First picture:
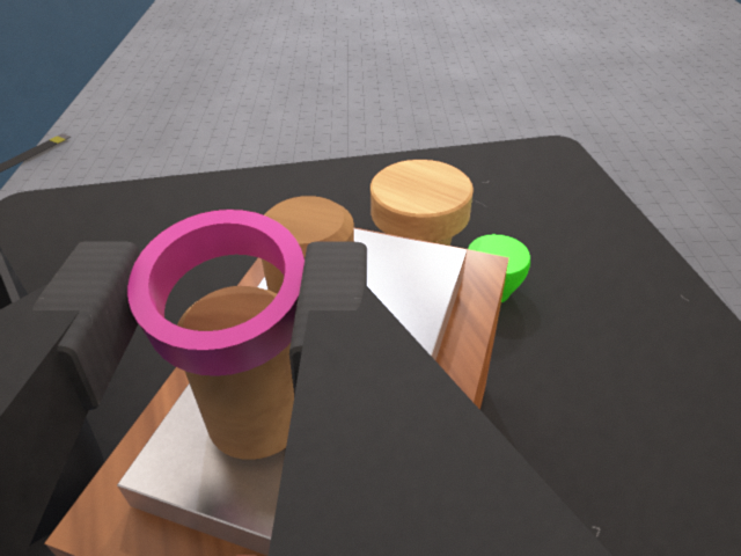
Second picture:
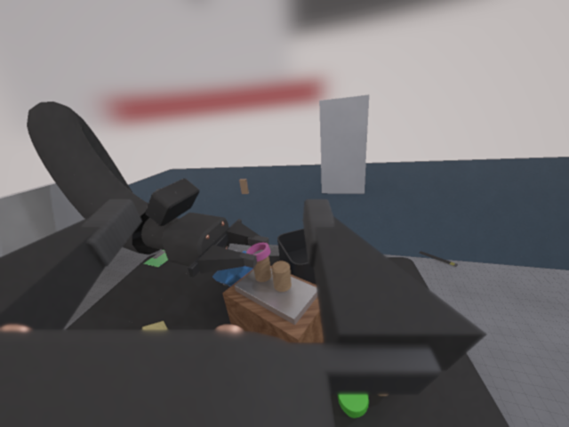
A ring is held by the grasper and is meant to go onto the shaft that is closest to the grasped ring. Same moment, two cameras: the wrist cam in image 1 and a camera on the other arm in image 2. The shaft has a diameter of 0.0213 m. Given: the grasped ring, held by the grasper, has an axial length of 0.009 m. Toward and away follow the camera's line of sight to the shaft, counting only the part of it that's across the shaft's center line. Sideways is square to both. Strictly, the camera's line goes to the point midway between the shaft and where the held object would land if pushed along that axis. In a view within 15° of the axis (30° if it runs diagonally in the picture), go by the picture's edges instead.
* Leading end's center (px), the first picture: (228, 303)
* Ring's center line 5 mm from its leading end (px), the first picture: (222, 286)

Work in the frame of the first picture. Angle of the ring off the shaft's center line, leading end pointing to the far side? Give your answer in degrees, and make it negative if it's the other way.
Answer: 10.8
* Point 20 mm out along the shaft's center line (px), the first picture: (209, 229)

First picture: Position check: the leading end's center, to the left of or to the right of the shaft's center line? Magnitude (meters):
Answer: 0.000 m

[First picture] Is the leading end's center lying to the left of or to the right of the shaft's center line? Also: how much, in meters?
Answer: 0.000 m
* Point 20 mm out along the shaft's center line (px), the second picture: (257, 243)
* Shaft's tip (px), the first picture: (232, 318)
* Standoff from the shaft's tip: 0.004 m
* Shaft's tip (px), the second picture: (260, 257)
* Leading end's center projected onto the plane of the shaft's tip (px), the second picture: (260, 257)
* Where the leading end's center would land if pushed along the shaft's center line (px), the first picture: (232, 319)

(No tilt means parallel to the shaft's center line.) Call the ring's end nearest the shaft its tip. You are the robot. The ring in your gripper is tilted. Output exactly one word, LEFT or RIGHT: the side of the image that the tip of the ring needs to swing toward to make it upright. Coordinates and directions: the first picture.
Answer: LEFT
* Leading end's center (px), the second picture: (259, 254)
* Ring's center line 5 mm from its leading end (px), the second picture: (258, 251)
